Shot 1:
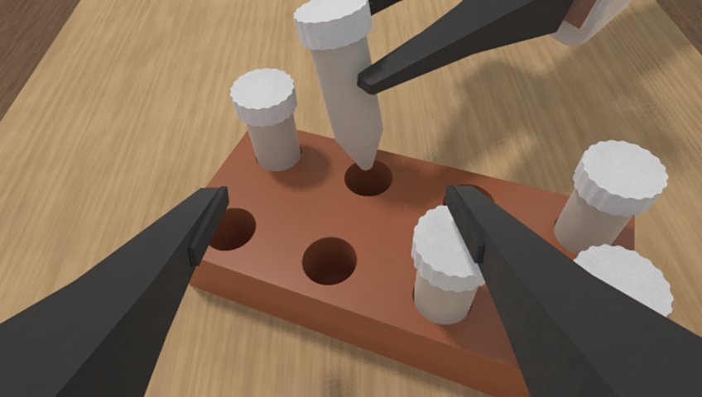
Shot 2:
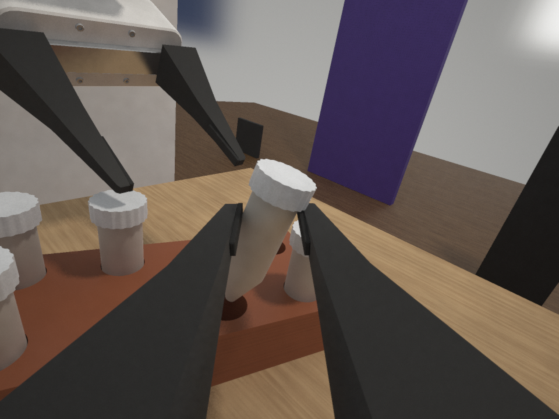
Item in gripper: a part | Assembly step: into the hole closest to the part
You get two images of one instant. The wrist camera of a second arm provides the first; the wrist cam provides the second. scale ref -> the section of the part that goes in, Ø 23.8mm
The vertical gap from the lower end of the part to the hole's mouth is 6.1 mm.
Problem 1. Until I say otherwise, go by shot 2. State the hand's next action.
Tilt the part's rear end 13° left, pivoting on its bottom. Shift the part 2 mm left and 1 mm away from the camera. Then slide it straight in.
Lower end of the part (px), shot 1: [366, 166]
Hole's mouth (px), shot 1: [368, 177]
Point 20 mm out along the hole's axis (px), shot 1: [367, 150]
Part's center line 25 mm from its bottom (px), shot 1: [357, 125]
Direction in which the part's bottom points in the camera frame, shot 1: [0.20, 0.73, 0.65]
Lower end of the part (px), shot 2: [230, 297]
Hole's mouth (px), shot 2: [226, 304]
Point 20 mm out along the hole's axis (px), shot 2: [229, 276]
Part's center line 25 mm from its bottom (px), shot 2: [245, 264]
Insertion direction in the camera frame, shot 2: [-0.17, 0.89, 0.43]
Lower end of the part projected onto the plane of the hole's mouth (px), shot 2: [229, 305]
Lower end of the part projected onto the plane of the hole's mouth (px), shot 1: [366, 174]
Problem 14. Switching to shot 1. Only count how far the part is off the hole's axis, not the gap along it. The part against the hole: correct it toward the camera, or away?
toward the camera
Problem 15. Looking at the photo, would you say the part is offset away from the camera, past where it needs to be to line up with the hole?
Yes
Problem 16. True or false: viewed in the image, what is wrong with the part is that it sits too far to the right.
False
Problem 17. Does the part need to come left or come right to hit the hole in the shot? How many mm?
Right, 1 mm
